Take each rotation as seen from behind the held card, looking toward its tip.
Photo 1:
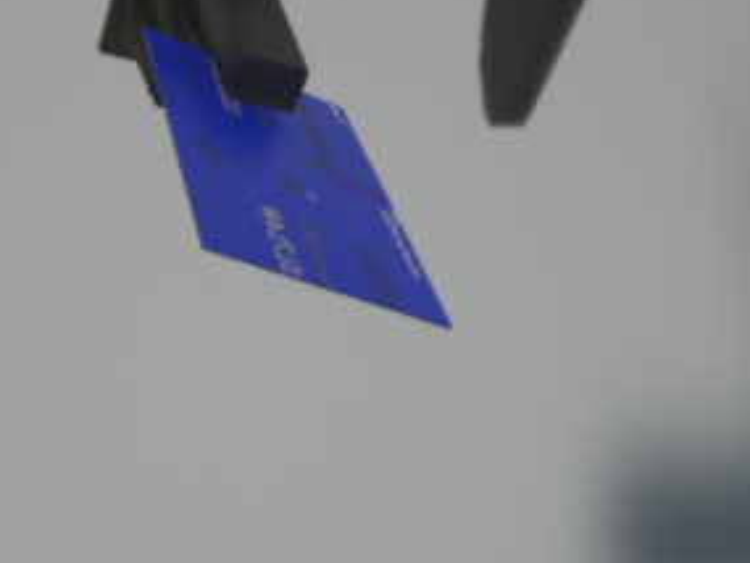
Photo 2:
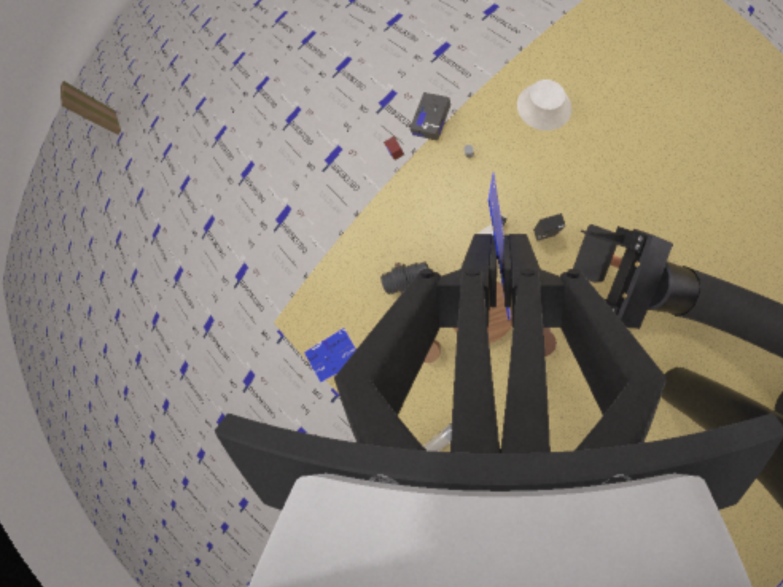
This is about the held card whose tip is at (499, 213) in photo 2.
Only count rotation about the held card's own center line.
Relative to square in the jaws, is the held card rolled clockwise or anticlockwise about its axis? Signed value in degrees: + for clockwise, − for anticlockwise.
-9
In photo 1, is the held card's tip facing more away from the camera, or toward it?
toward
